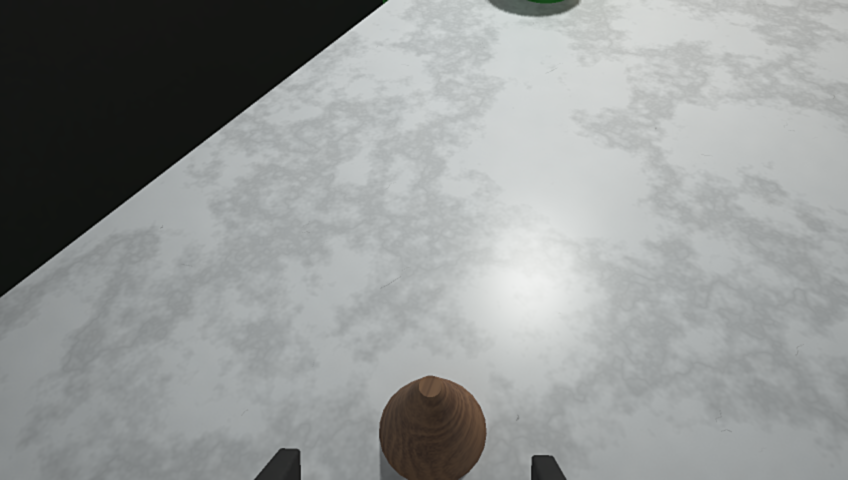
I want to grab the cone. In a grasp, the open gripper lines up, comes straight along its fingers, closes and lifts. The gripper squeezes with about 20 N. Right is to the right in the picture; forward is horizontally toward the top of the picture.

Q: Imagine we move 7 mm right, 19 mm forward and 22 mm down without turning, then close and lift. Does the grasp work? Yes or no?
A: No

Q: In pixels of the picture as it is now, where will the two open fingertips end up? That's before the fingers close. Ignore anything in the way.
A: (340, 430) and (535, 435)

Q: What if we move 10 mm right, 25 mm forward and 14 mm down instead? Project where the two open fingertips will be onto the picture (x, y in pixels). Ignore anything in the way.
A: (347, 404) and (544, 408)

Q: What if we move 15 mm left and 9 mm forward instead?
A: (258, 436) and (478, 442)

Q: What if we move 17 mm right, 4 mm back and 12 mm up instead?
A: (350, 468) and (600, 475)

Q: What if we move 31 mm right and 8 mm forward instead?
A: (399, 439) and (625, 445)
